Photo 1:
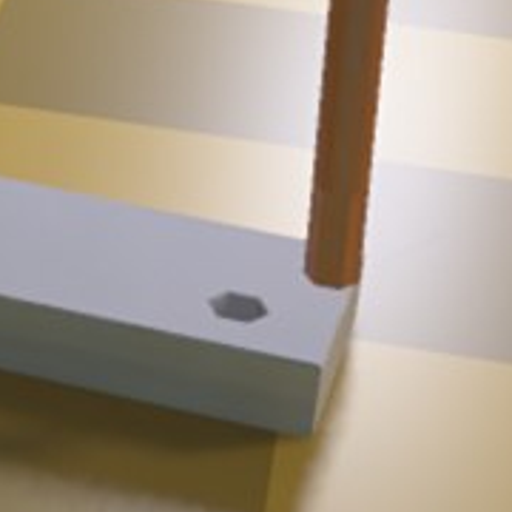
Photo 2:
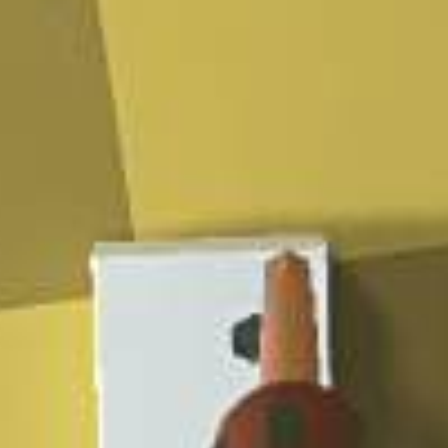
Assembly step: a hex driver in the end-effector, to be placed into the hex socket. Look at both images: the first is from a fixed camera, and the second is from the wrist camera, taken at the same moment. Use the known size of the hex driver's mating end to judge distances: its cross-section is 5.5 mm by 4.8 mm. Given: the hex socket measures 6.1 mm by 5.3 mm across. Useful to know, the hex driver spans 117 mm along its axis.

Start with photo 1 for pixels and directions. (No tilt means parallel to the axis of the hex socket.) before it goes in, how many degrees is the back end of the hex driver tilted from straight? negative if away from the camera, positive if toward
-4°

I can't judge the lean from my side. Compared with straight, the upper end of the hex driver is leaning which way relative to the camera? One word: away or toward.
away

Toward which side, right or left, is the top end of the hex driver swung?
left

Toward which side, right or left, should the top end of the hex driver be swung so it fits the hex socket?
right

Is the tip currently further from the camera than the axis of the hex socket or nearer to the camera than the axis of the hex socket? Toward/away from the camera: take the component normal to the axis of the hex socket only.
nearer

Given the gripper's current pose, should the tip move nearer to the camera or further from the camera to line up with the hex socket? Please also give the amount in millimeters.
4 mm further
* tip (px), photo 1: [331, 280]
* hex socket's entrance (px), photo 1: [237, 306]
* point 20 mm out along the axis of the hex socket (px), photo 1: [261, 125]
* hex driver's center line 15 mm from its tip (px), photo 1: [345, 134]
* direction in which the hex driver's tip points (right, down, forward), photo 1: [-0.04, 0.95, 0.32]
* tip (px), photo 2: [287, 272]
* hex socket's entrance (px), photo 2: [257, 340]
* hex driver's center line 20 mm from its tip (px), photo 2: [289, 328]
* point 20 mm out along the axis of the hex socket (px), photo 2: [268, 390]
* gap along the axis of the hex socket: 7 mm
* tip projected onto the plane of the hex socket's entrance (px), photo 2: [283, 259]
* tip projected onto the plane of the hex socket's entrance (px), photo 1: [322, 340]
